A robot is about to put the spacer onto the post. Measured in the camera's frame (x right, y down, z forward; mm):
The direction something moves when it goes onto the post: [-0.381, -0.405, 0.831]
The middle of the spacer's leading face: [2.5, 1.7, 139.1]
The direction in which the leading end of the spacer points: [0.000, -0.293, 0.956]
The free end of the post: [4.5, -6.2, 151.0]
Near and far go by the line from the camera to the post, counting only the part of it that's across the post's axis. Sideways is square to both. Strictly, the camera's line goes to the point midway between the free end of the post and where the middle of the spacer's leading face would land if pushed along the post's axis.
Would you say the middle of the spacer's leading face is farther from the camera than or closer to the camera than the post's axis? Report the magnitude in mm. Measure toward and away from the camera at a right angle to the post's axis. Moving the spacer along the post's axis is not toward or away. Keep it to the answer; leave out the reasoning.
Closer, 3.3 mm
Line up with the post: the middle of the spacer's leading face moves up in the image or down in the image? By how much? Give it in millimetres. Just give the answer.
Up, 6.7 mm
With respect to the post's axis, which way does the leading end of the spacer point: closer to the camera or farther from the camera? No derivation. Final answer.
Farther
